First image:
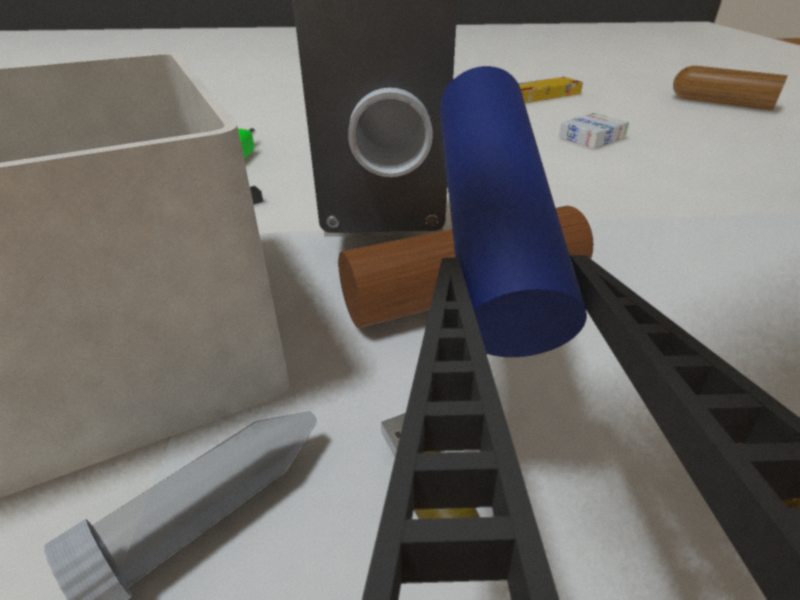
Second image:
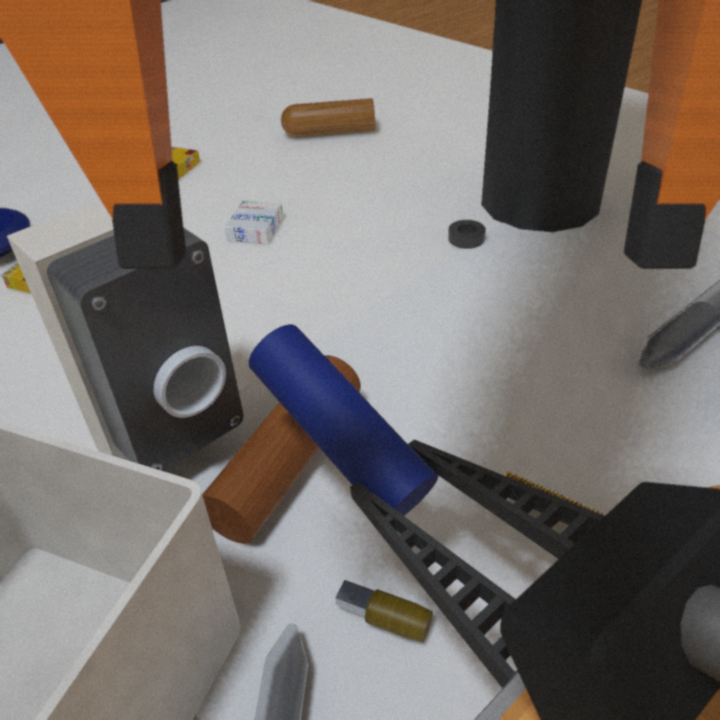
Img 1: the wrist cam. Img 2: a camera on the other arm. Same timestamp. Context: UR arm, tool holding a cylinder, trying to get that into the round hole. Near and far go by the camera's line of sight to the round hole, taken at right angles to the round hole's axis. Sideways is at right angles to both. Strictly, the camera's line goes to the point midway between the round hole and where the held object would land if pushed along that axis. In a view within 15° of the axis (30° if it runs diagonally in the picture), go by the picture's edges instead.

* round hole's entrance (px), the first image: (390, 136)
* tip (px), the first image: (480, 106)
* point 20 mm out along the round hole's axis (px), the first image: (391, 158)
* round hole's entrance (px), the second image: (194, 385)
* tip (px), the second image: (274, 348)
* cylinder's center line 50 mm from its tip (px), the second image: (362, 444)
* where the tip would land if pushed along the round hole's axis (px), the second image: (244, 325)
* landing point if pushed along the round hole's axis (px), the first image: (471, 89)
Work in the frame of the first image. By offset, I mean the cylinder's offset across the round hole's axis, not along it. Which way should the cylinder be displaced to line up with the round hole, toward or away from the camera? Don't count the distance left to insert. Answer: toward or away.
away
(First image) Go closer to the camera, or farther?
Farther.
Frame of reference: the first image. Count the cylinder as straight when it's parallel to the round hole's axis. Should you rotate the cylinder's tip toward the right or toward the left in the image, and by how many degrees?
Toward the left, 6°
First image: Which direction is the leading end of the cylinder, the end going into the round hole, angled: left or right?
right
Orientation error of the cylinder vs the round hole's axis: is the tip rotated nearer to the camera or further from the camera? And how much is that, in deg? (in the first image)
nearer, 15 degrees
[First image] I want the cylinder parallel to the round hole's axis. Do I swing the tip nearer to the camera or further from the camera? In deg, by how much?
further, 15 degrees
